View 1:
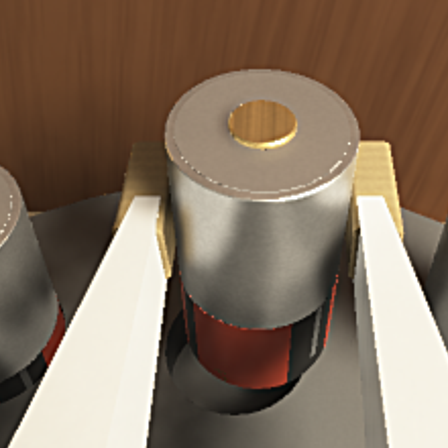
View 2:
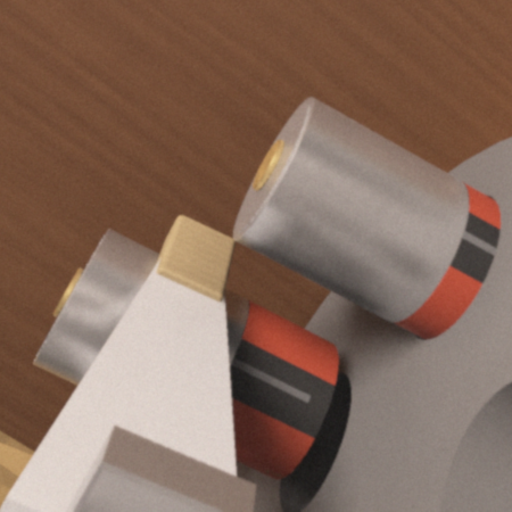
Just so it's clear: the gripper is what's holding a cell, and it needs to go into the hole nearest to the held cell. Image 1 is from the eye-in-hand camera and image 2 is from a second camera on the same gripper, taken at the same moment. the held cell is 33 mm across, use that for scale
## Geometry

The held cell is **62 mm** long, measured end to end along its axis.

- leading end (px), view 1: (257, 321)
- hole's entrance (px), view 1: (237, 344)
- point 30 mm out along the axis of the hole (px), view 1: (236, 268)
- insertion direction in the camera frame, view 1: [-0.04, 0.73, 0.69]
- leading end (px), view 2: (303, 408)
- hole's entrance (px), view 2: (314, 440)
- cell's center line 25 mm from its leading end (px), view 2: (211, 362)
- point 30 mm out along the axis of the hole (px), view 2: (203, 386)
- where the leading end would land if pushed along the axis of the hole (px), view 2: (324, 419)
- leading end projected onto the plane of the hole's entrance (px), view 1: (257, 334)
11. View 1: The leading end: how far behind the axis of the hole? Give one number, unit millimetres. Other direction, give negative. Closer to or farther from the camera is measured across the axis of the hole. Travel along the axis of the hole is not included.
+3
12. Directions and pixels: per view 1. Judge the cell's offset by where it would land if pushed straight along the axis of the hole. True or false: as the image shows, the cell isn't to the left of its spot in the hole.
True
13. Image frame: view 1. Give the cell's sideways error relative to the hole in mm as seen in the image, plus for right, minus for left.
+5 mm
